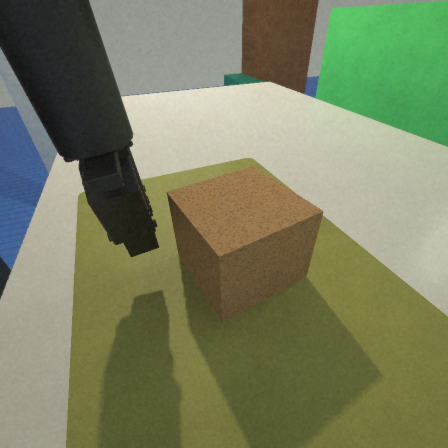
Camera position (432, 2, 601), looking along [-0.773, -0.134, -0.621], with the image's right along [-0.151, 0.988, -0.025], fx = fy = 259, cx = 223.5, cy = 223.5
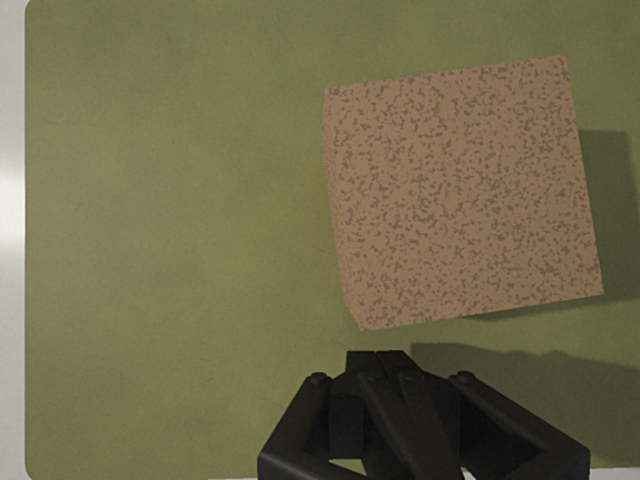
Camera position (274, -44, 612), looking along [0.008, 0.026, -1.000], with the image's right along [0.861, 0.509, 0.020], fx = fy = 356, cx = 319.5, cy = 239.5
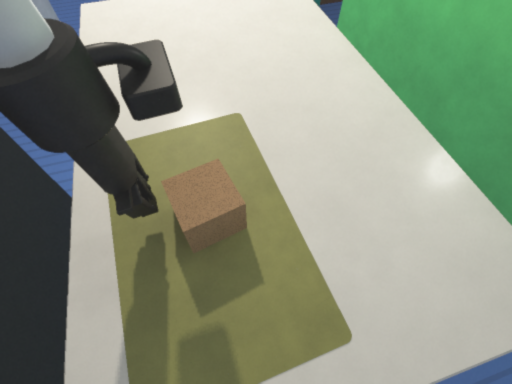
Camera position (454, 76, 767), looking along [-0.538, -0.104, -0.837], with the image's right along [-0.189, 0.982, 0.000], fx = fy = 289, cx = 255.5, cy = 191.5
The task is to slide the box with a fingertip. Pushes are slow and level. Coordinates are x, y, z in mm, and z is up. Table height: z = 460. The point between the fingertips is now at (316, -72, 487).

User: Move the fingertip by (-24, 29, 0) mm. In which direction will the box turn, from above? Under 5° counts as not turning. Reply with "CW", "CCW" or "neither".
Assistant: CW

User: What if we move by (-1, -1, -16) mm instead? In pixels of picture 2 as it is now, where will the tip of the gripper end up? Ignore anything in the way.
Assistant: (365, 361)

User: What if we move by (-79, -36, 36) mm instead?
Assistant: (48, 395)

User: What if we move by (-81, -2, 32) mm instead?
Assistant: (121, 268)
